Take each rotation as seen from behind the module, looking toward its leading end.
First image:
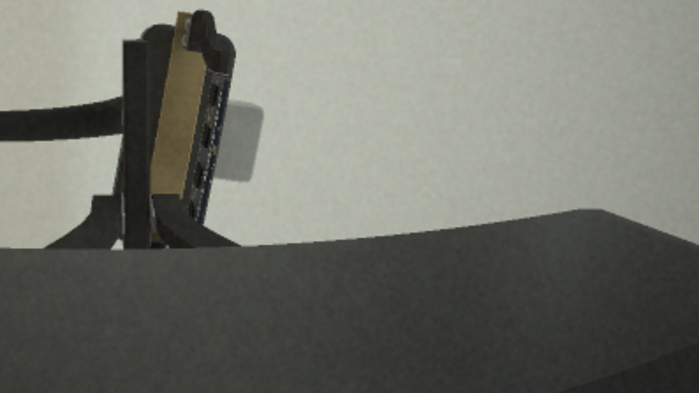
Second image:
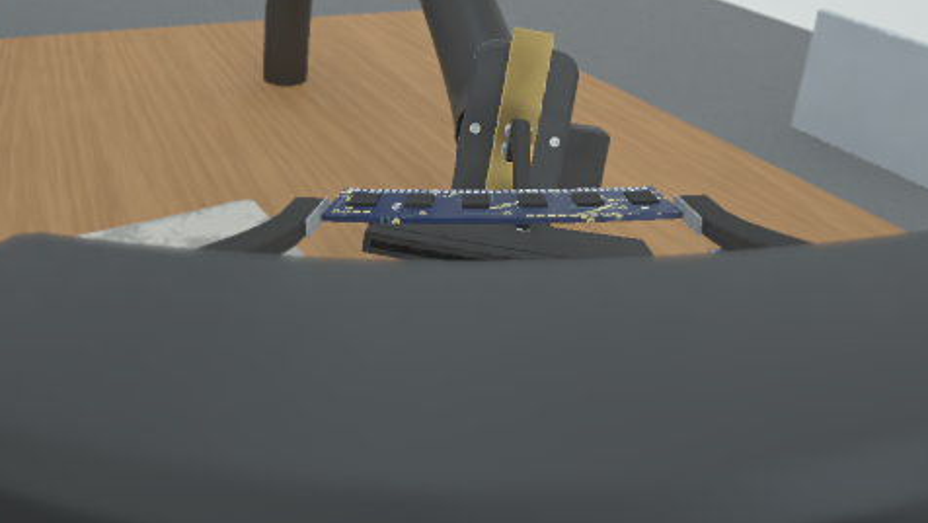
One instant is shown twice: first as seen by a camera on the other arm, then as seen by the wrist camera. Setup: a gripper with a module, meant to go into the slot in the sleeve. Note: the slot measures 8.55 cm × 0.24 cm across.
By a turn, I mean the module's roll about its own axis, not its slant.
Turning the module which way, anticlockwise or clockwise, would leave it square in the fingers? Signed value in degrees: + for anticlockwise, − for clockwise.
0
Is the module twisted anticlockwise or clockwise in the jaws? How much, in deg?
0 deg
